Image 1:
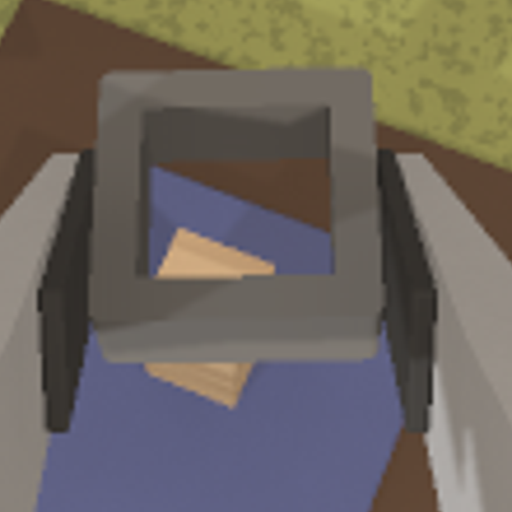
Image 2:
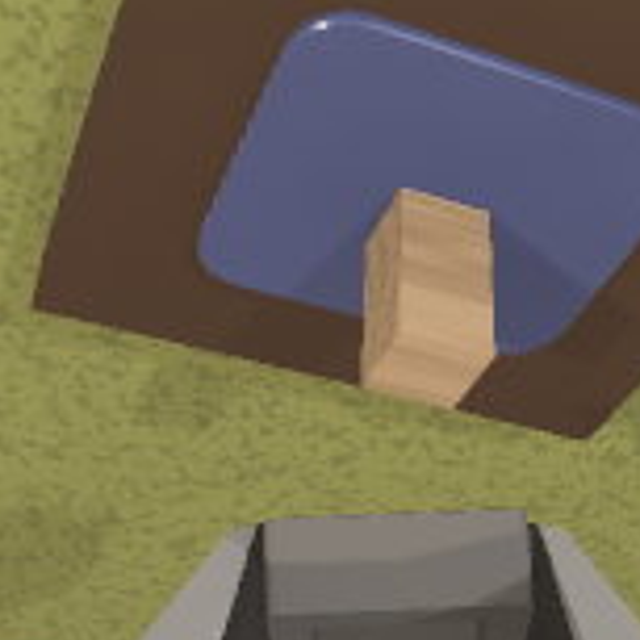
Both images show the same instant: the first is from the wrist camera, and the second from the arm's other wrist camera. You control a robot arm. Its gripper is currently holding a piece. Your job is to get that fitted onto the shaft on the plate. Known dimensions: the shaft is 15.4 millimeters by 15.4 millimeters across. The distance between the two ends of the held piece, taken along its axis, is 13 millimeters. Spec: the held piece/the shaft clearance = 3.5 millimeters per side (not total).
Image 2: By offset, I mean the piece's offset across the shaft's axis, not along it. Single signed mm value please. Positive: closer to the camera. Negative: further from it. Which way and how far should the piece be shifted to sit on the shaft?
-5
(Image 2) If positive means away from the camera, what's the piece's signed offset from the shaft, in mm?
-5 mm
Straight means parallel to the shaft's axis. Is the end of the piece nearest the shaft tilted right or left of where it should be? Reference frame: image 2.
left
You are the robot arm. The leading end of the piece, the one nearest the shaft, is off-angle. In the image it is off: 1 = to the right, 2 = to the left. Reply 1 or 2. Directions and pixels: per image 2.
2
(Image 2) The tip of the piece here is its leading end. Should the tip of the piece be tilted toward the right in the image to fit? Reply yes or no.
yes
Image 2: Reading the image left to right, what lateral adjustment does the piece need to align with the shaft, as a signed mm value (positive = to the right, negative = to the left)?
+4 mm
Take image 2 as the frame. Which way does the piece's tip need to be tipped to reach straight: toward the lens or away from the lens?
Away from the lens, by 6°.
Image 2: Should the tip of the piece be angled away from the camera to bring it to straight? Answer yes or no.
yes
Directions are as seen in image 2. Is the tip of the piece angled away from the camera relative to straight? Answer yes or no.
no
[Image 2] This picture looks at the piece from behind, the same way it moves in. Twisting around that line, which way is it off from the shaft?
Counterclockwise.
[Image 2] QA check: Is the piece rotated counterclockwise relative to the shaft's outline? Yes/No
Yes
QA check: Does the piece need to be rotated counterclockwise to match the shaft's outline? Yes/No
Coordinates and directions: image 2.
No
